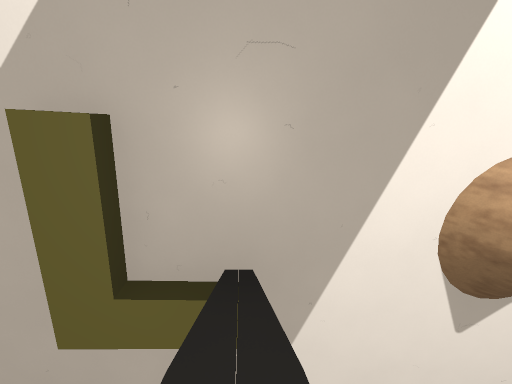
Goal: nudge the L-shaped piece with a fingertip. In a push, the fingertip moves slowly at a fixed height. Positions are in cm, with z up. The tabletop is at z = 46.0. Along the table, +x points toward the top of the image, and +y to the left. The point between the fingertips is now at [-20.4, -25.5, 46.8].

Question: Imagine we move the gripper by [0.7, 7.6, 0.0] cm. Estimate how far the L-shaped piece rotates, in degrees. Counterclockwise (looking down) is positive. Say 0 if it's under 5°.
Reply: 0

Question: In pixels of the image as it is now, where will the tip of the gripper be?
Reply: [72, 269]

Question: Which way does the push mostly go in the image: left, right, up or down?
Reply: left

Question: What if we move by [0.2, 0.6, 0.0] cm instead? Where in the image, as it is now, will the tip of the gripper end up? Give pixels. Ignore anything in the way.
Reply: [225, 273]

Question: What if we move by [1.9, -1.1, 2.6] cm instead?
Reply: [267, 273]

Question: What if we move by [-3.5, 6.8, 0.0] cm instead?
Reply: [105, 340]
